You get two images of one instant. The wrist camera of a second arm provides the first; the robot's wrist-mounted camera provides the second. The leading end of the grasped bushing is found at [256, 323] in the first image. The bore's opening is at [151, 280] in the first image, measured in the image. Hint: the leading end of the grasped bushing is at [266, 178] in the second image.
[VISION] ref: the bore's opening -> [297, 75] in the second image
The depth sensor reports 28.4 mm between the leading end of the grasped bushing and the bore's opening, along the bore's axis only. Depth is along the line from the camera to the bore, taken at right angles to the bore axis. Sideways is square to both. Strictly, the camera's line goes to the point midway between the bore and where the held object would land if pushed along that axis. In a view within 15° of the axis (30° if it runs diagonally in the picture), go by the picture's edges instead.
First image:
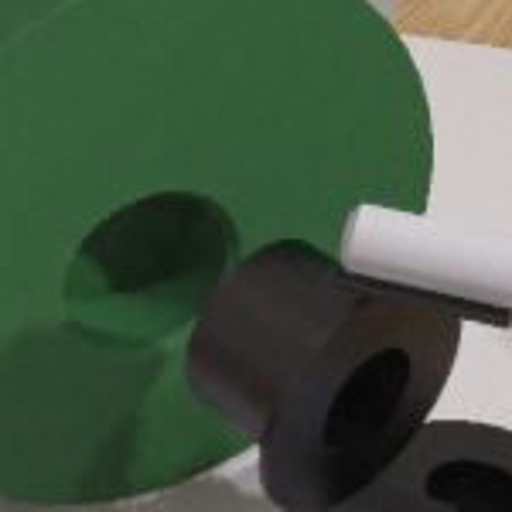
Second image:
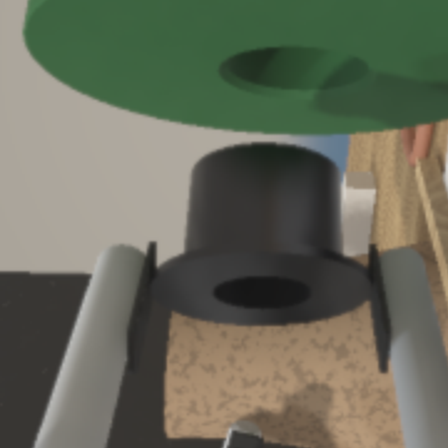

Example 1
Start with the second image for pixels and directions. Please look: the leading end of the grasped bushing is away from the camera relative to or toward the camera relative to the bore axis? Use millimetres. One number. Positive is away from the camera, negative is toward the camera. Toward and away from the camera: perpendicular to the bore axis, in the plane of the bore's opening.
-7.3
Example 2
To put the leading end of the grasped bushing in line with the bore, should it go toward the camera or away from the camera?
away
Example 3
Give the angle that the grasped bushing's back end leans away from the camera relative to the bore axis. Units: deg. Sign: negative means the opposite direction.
-15
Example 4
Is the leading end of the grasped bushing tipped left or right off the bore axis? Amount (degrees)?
left, 1°
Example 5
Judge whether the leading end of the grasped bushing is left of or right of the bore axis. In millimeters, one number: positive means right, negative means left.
-6.5
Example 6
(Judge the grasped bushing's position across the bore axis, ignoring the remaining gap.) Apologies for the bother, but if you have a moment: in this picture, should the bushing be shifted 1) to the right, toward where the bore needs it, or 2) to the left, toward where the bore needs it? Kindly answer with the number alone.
1
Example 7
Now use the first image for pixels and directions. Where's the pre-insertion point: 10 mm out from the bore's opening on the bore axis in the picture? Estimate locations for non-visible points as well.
[173, 307]
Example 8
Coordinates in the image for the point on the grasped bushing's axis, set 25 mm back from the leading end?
[358, 394]
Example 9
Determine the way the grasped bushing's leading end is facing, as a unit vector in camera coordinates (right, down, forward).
[-0.60, -0.51, 0.62]
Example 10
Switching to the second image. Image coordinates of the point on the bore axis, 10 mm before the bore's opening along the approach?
[296, 112]
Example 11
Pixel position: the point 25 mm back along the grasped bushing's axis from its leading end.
[263, 283]
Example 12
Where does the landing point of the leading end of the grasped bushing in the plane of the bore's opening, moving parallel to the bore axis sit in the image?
[272, 64]
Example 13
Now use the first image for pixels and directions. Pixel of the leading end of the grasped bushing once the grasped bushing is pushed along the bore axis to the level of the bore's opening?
[186, 245]
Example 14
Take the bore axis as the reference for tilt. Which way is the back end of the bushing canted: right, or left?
It's canted right.
